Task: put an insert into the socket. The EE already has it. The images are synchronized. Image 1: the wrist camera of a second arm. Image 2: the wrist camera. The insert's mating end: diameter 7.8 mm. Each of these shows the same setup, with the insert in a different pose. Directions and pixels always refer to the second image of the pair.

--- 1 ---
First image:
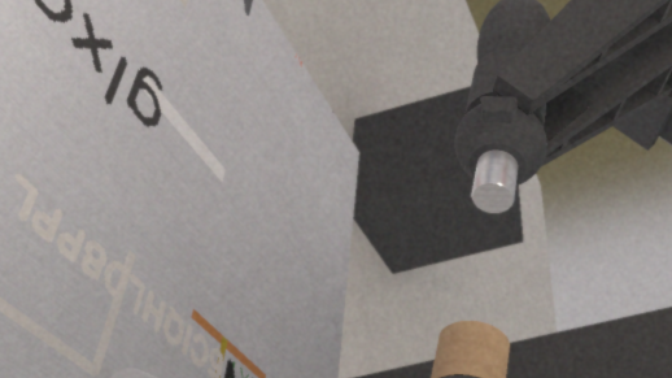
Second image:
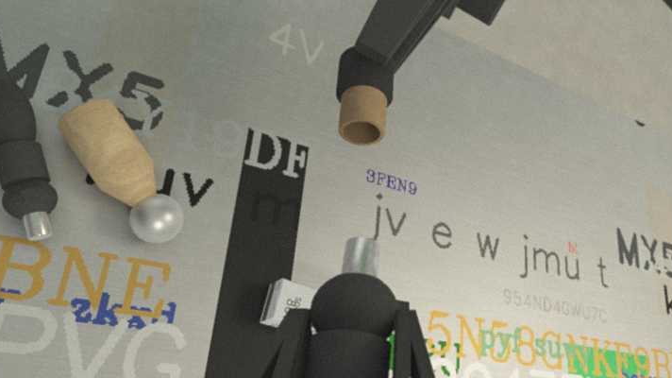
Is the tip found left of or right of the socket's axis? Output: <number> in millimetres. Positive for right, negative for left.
2

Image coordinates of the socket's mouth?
(361, 132)

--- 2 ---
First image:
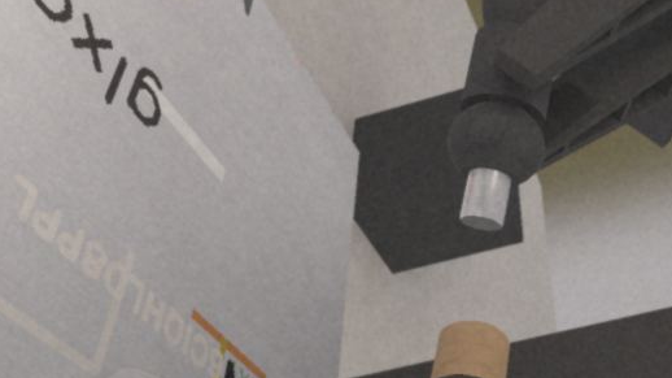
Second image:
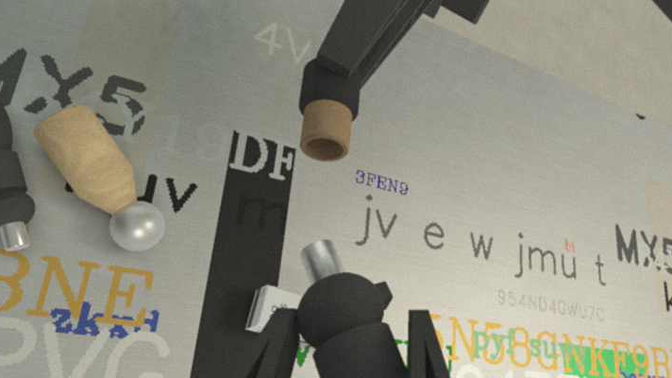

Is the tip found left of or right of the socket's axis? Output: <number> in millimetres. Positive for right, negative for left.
1

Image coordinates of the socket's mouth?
(324, 149)

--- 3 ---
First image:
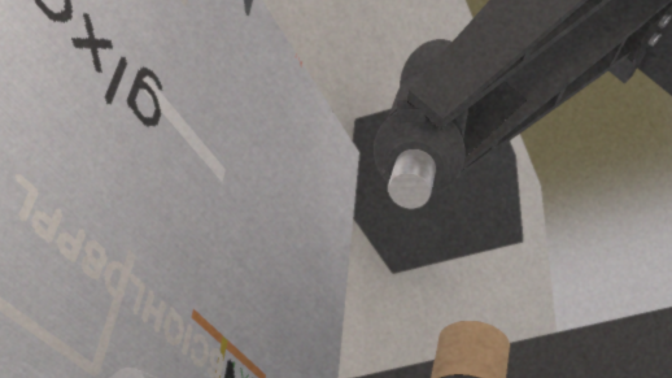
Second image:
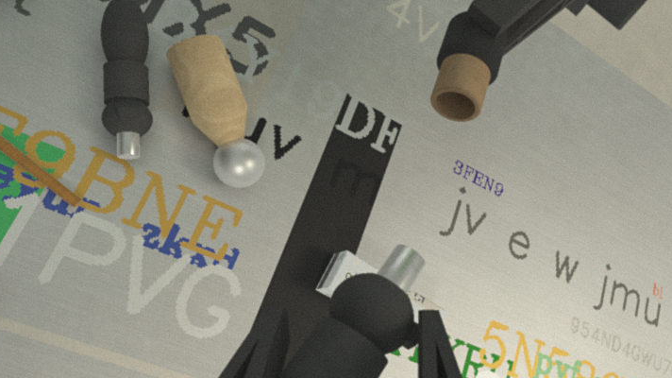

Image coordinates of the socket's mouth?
(455, 105)

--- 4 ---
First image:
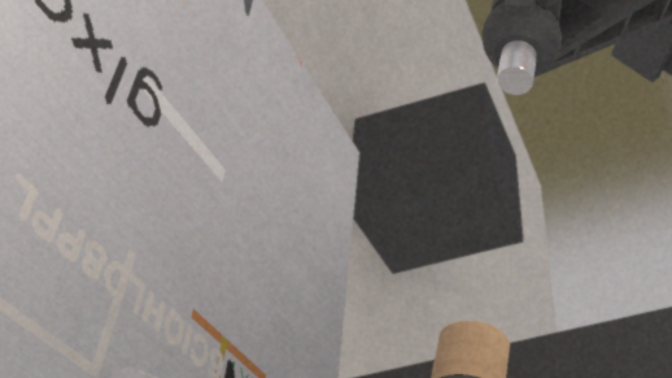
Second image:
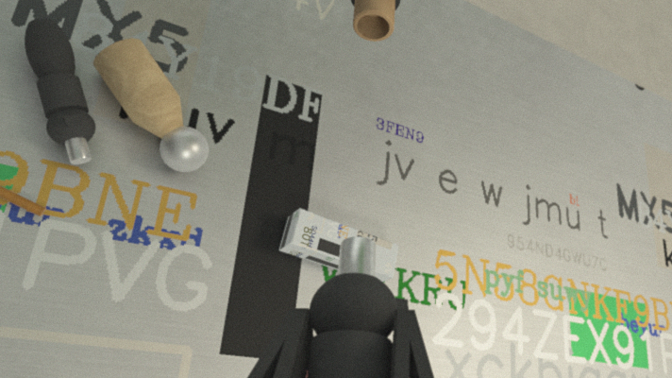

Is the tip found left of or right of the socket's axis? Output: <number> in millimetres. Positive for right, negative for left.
0

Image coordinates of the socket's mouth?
(373, 27)

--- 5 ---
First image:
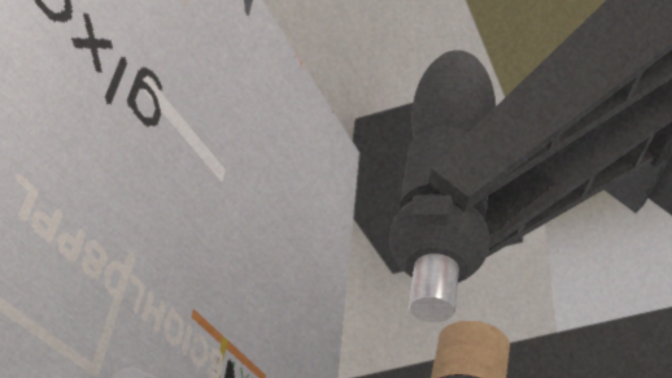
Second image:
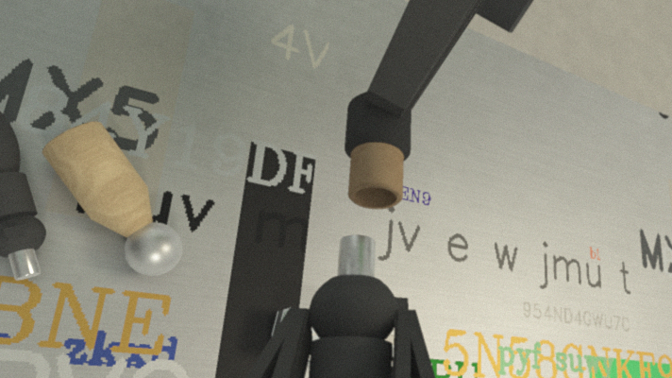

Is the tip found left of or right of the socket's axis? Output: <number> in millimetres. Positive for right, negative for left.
-3

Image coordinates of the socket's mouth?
(375, 197)
